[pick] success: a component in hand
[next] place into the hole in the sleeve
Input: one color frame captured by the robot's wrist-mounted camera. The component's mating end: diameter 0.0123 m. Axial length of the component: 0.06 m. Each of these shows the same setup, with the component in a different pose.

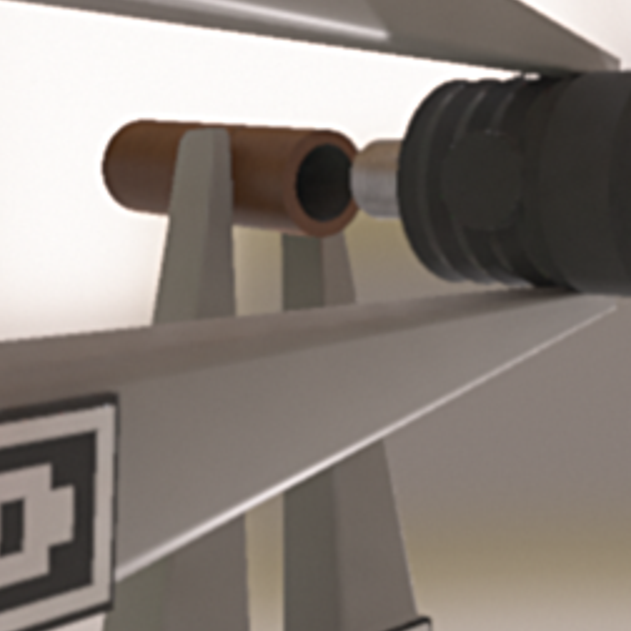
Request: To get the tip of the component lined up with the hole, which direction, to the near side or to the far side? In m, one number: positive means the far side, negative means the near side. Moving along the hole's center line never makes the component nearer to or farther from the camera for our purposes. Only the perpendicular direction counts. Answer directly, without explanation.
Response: 0.0038
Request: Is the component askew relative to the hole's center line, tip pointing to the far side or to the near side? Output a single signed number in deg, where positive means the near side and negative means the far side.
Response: 5
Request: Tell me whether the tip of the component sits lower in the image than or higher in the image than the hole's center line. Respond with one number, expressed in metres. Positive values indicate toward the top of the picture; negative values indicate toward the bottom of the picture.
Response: 0.0015
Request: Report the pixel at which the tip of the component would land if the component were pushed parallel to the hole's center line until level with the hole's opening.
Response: [308, 172]

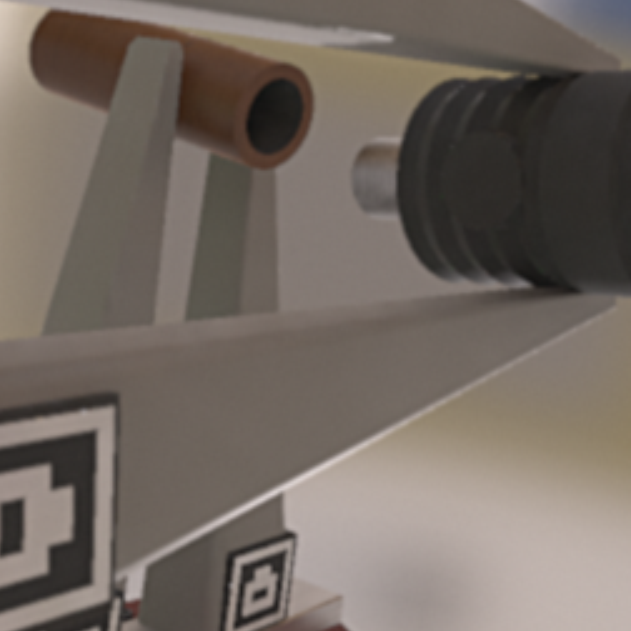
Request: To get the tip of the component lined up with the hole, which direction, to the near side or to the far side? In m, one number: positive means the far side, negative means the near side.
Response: 0.0006
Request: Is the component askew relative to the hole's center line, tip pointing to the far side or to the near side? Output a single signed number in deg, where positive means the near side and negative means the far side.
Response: -6
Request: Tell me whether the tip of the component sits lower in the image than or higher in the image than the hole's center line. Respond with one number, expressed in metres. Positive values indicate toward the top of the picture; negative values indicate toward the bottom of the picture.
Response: -0.0039
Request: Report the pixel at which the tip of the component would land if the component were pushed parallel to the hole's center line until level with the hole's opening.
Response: [264, 138]

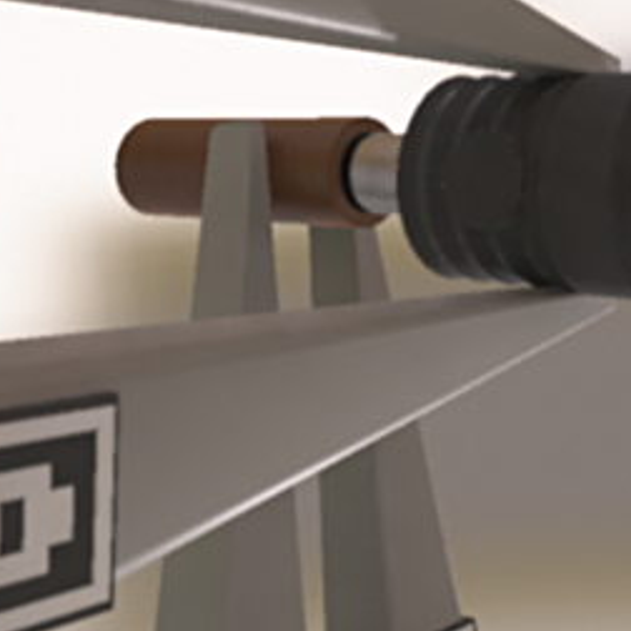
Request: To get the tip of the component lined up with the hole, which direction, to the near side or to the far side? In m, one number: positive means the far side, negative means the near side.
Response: 0.0048
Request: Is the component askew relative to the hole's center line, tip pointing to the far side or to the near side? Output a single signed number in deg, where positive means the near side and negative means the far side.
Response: 0
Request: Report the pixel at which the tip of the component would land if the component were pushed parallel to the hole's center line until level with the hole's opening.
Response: [346, 171]

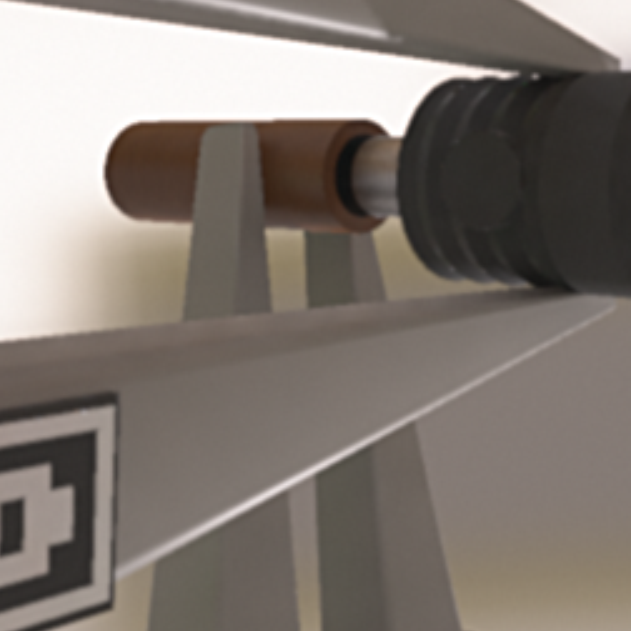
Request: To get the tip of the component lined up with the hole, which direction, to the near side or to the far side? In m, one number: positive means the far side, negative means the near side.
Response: -0.0001
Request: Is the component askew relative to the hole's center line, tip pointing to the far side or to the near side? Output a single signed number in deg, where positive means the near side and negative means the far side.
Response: 0
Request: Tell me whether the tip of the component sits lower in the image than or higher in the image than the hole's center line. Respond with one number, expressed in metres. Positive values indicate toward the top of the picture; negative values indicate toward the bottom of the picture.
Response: 0.0000
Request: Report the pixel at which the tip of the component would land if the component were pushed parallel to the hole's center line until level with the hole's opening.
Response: [364, 175]

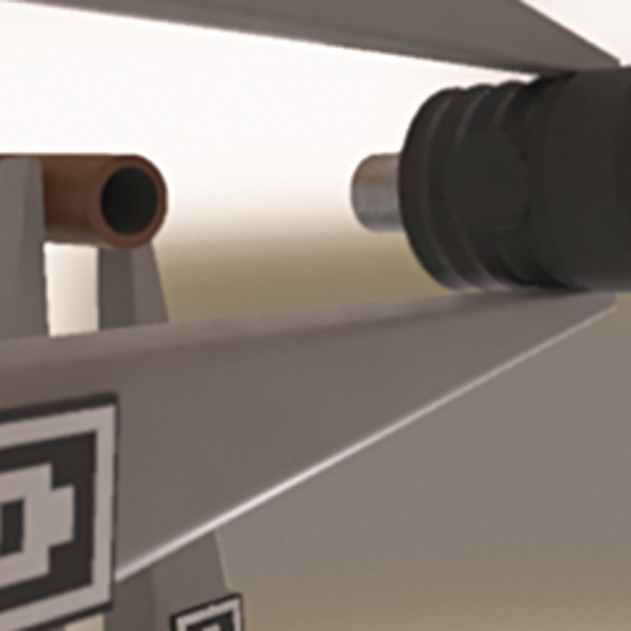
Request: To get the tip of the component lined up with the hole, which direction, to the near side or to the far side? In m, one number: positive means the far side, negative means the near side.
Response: 0.0061
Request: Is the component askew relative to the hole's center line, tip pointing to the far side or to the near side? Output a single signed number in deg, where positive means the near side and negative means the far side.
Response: 1
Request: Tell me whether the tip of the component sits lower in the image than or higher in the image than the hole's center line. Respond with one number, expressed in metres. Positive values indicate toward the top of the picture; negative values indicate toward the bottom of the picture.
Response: 0.0027
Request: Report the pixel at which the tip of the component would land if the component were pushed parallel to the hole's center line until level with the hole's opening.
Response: [102, 185]

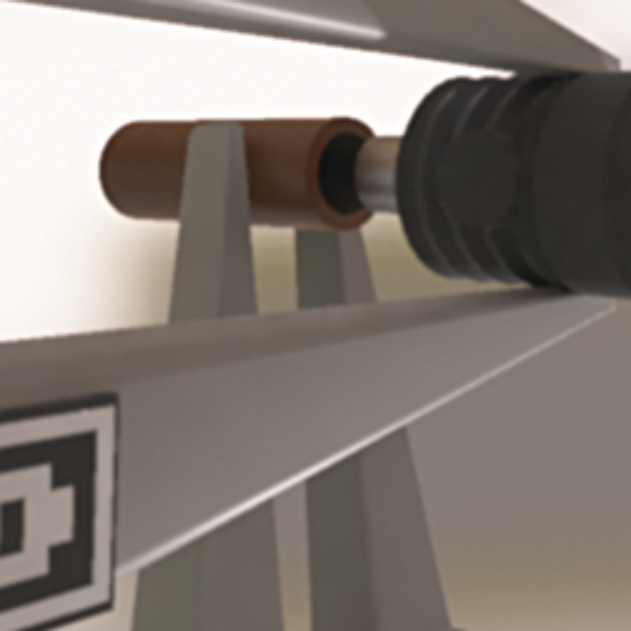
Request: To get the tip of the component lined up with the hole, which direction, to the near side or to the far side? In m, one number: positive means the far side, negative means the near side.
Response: -0.0017
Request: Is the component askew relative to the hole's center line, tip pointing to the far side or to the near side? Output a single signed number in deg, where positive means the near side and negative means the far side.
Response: 0
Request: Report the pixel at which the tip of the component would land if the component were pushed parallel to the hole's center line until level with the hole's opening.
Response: [355, 173]

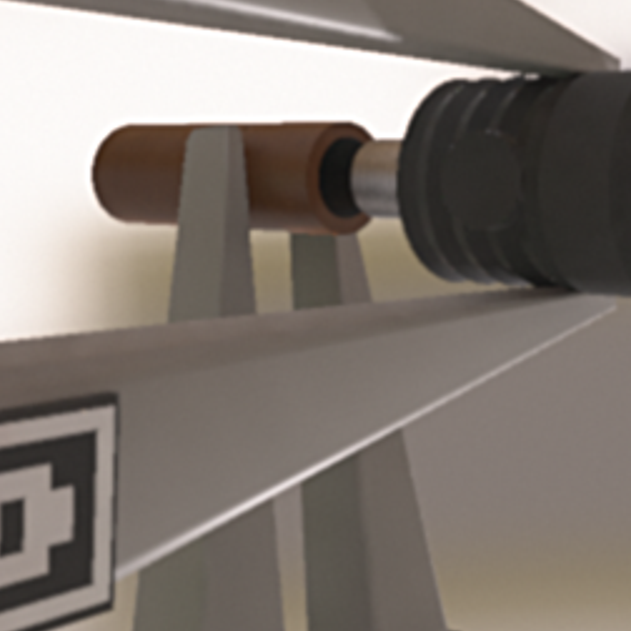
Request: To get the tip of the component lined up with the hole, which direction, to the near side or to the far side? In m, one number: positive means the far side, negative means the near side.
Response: 0.0000
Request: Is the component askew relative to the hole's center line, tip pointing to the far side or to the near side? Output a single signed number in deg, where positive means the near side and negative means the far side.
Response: 0
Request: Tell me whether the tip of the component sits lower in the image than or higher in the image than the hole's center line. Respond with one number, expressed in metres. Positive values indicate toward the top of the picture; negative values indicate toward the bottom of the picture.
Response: 0.0000
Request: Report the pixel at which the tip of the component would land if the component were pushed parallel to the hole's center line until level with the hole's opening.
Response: [347, 177]

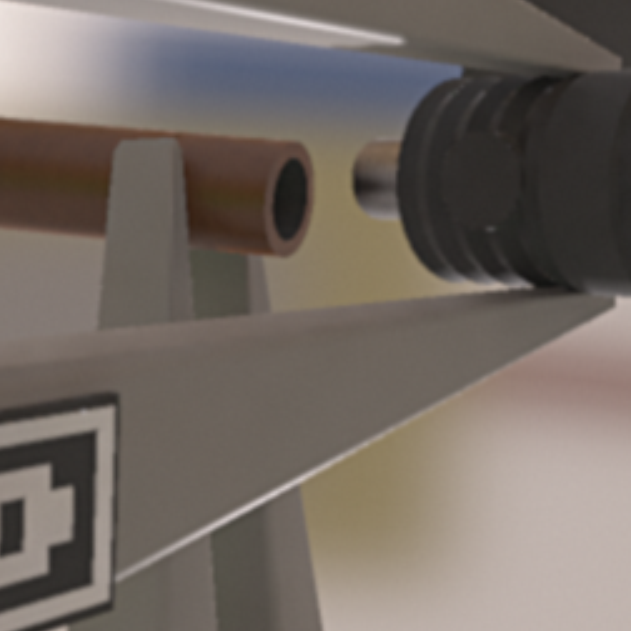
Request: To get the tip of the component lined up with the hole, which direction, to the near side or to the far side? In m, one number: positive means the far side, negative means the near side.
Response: -0.0023
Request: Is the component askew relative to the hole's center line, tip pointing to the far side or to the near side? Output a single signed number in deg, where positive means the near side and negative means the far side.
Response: -21
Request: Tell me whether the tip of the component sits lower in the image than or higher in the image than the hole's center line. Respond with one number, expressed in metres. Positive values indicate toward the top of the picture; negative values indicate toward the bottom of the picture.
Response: 0.0044
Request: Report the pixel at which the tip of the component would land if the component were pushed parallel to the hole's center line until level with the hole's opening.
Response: [299, 171]
